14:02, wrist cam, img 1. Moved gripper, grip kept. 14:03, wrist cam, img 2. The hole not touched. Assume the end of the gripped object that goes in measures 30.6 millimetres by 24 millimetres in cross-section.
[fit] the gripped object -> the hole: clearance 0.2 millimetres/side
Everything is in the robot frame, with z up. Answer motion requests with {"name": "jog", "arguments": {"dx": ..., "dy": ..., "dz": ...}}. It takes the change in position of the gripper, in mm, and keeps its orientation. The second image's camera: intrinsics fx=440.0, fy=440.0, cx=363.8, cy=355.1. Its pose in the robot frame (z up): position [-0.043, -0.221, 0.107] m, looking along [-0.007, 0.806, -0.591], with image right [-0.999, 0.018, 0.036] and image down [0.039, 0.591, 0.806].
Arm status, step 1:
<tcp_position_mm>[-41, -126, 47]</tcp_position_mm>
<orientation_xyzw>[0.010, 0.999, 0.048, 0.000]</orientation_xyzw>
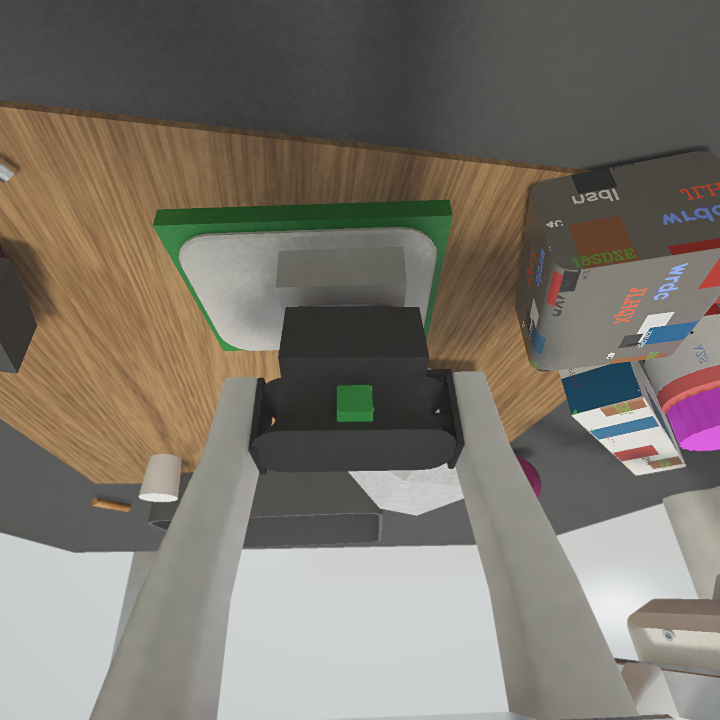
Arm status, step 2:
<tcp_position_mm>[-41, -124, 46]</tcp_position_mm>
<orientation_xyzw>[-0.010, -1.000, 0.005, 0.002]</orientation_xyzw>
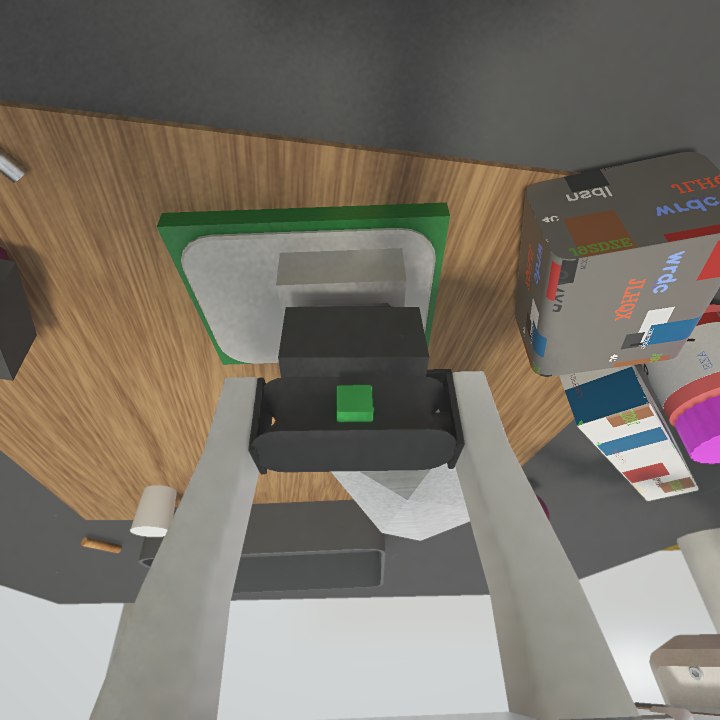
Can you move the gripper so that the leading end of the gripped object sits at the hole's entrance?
{"name": "jog", "arguments": {"dx": 2, "dy": 0, "dz": -2}}

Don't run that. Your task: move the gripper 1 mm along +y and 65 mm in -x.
{"name": "jog", "arguments": {"dx": -65, "dy": 1, "dz": 0}}
